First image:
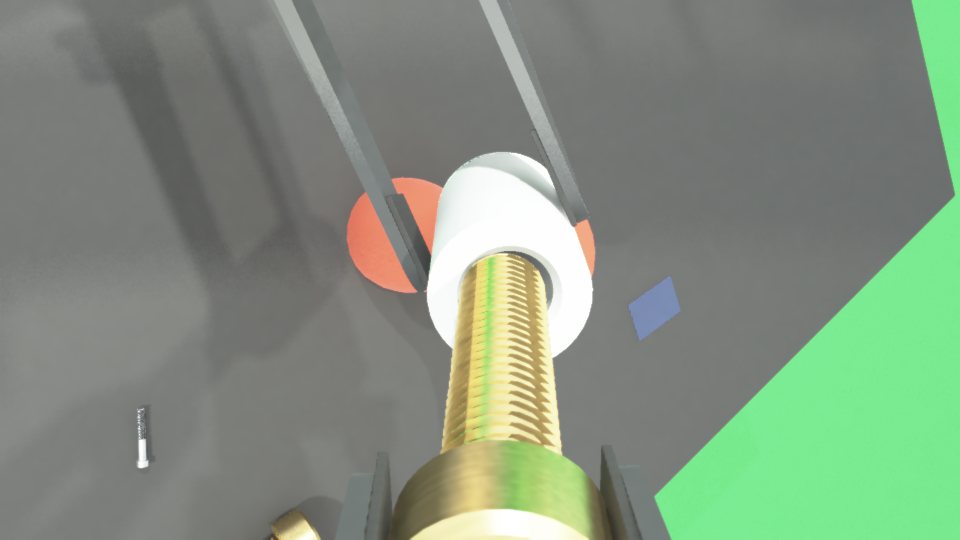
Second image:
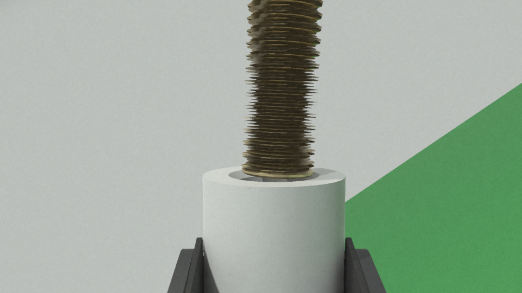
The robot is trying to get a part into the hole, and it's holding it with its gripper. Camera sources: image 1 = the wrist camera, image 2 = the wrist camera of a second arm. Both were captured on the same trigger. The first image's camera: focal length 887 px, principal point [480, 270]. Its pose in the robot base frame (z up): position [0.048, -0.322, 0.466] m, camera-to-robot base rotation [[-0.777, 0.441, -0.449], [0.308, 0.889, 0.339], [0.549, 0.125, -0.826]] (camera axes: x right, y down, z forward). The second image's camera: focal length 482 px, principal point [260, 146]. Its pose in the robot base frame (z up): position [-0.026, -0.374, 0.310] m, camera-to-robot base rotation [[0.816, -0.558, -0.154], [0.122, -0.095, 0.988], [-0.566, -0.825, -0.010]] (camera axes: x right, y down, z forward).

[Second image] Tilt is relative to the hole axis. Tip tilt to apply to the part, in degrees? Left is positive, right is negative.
-2°
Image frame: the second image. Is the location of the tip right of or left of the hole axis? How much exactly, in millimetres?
right, 1.0 mm
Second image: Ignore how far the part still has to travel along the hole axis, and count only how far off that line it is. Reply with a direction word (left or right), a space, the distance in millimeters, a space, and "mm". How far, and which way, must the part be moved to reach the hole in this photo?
left 1.0 mm
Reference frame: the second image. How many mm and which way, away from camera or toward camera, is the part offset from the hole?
1.9 mm toward the camera.
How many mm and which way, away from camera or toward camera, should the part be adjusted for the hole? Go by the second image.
1.9 mm away from the camera.
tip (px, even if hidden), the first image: [502, 290]
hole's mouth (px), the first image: [509, 295]
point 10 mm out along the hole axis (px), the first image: [511, 312]
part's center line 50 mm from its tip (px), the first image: [501, 402]
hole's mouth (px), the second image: [273, 174]
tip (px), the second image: [277, 173]
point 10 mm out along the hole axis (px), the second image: [273, 137]
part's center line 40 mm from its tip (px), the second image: [284, 21]
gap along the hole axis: 0.5 mm
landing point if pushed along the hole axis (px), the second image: [277, 175]
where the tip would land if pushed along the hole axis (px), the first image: [502, 290]
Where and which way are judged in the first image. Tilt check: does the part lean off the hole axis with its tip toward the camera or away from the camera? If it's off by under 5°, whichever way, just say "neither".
neither
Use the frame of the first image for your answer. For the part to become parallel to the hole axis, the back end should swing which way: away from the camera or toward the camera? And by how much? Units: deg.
toward, 1°
